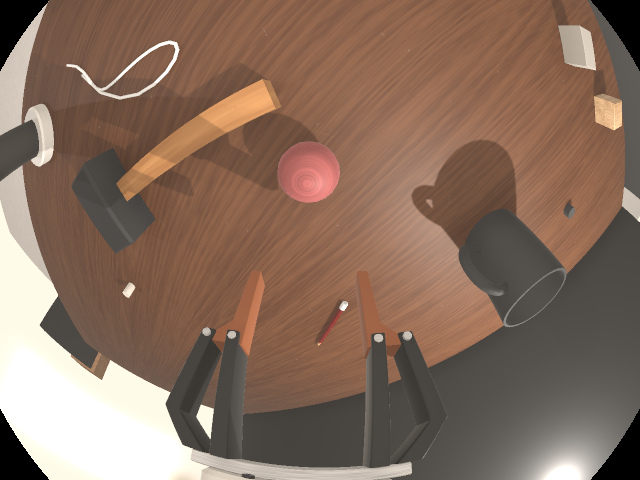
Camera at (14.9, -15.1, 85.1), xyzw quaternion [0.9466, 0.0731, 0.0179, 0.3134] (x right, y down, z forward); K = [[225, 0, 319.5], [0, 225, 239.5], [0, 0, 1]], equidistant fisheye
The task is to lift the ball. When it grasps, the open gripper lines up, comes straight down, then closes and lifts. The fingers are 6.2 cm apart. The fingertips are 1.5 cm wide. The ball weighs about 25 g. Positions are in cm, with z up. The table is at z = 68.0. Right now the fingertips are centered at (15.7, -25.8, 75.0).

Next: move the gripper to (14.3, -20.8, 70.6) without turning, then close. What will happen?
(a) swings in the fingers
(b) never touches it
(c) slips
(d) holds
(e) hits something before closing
d

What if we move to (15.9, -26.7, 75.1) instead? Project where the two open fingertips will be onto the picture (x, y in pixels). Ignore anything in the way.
(266, 289) and (356, 289)

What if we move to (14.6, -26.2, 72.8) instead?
(255, 259) and (337, 260)

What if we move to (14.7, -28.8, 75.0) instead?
(251, 303) and (332, 305)

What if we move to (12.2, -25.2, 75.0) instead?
(213, 264) and (304, 265)

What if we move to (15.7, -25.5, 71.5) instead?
(271, 243) and (352, 243)

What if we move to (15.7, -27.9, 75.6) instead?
(262, 304) and (349, 305)

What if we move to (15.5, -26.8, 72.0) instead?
(267, 260) and (345, 260)

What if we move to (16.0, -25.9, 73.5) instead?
(270, 265) and (357, 265)
